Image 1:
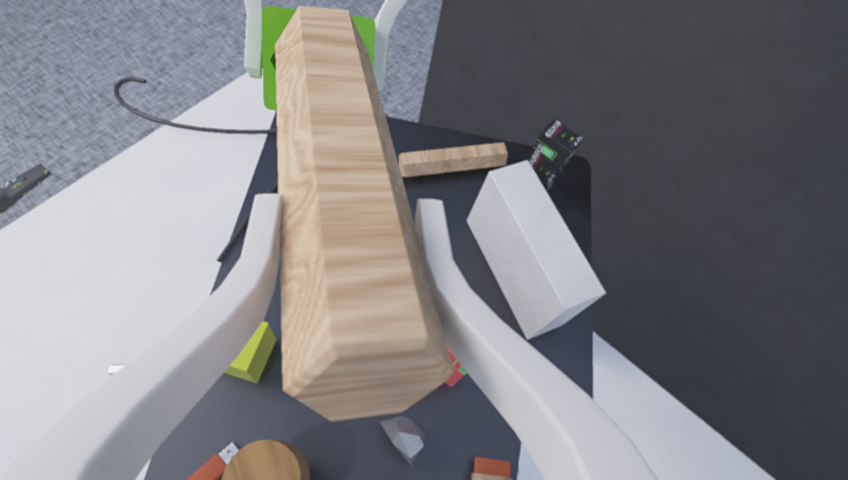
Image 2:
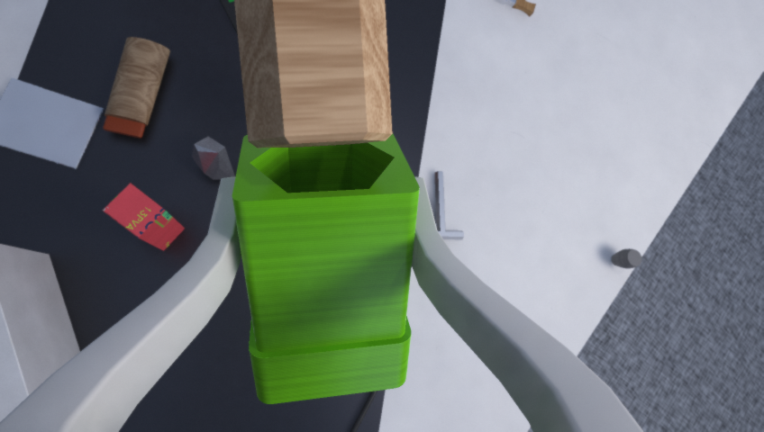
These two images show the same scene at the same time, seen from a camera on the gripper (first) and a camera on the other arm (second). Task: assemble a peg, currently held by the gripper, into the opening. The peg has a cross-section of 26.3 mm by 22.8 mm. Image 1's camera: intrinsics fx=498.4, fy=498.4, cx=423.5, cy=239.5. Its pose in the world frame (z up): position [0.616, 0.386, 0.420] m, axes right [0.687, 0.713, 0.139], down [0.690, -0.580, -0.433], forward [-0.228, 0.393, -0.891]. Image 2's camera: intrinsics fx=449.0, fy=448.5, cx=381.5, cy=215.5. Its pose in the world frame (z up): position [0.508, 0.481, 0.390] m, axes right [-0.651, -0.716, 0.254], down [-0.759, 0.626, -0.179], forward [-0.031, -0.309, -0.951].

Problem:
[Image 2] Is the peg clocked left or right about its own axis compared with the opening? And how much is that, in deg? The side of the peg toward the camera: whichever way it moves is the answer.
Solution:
right, 1°

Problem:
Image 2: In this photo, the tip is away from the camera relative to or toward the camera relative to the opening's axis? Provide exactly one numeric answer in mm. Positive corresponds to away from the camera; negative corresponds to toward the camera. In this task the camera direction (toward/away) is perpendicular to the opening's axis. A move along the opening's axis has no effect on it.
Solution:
-5

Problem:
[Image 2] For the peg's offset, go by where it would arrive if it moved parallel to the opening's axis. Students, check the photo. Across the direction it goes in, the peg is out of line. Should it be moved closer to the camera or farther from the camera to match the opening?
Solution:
Farther

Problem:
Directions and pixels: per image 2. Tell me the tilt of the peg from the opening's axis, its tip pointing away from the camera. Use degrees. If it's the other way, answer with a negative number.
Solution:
-26

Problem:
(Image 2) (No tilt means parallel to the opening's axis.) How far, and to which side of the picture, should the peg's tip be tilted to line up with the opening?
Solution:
3° to the left

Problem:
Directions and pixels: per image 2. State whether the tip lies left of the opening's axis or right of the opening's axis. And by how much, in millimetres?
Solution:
0 mm
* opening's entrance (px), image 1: (319, 64)
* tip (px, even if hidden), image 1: (322, 45)
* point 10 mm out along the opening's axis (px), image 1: (321, 65)
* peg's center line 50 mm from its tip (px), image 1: (338, 151)
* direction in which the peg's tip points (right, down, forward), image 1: [-0.20, -0.73, 0.65]
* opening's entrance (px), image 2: (324, 160)
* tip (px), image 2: (322, 144)
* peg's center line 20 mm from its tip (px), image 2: (314, 30)
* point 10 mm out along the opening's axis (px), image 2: (322, 112)
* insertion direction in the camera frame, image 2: [-0.04, 0.84, 0.54]
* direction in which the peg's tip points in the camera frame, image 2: [0.06, 0.99, 0.13]
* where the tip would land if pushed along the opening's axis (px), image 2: (323, 172)
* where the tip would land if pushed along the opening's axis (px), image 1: (321, 45)

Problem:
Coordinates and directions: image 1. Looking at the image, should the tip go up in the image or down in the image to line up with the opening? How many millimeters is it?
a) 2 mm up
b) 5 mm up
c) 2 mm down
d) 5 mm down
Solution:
d

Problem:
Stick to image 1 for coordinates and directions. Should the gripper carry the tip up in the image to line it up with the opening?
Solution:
no
